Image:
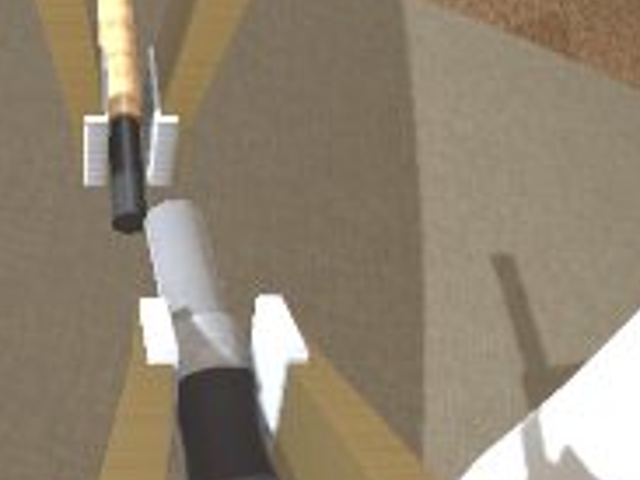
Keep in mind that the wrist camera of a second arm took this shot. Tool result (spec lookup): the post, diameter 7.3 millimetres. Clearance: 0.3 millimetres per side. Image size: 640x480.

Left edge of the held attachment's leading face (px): (144, 222)

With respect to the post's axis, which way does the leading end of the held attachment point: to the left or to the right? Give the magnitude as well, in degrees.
6.1° left

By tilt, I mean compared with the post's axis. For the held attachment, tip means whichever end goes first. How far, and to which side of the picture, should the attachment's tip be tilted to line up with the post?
6.1° to the right
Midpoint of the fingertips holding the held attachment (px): (206, 352)

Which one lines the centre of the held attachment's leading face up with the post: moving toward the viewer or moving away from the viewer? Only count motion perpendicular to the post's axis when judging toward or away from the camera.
Away
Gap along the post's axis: 1.1 mm
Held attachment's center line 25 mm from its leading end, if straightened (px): (183, 325)
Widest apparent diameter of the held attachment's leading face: 57 px
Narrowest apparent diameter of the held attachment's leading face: 34 px
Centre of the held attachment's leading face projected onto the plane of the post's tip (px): (172, 213)
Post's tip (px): (129, 223)
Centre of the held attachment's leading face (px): (172, 217)
